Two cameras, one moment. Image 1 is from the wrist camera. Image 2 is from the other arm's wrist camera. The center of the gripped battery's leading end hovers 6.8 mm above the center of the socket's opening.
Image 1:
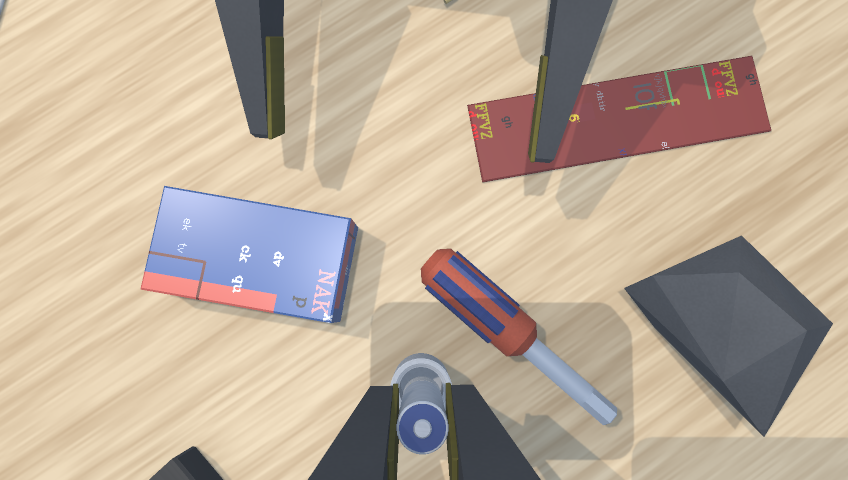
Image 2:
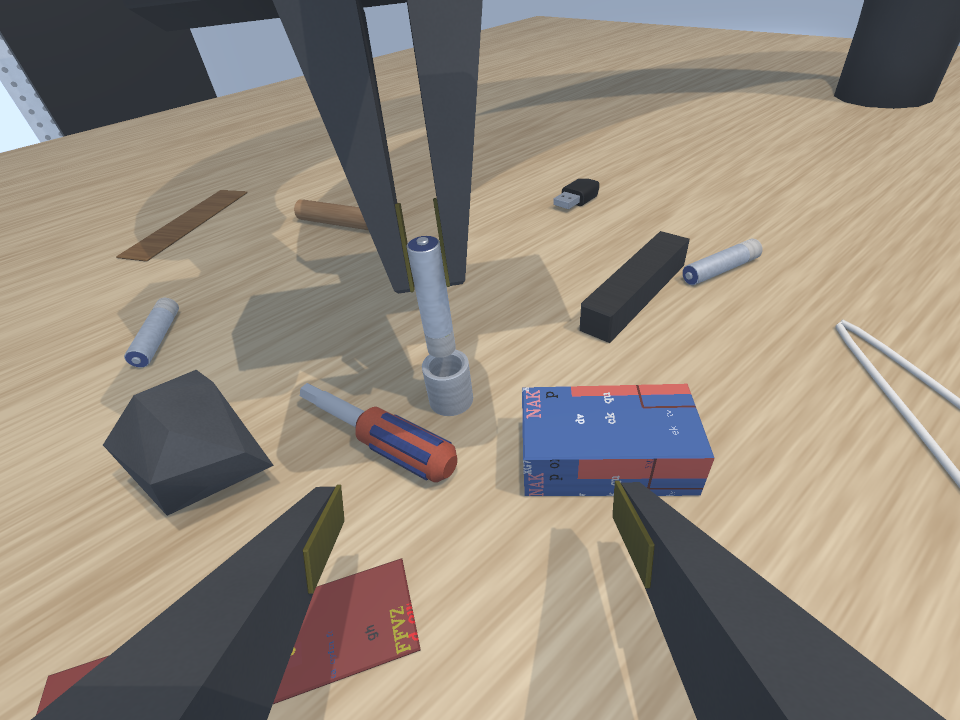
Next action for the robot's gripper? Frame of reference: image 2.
It's lined up and straight, so slide it straight in.

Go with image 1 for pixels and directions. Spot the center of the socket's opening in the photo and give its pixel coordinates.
(421,390)

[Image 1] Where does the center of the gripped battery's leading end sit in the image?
(422,395)

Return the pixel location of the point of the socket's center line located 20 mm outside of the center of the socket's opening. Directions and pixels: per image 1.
(421,401)

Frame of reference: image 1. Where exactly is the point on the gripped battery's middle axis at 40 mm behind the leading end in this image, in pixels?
(422,424)

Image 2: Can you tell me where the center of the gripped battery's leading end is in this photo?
(441,349)

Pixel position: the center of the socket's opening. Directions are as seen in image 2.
(444,363)

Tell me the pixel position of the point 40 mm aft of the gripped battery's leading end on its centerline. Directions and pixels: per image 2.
(424,254)

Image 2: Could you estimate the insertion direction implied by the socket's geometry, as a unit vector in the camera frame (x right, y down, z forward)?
[0.08, 0.74, 0.67]

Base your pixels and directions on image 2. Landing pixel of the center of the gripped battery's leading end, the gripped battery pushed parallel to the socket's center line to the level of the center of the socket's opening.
(444,362)

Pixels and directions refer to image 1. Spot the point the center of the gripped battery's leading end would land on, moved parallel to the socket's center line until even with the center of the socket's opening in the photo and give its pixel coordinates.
(421,391)
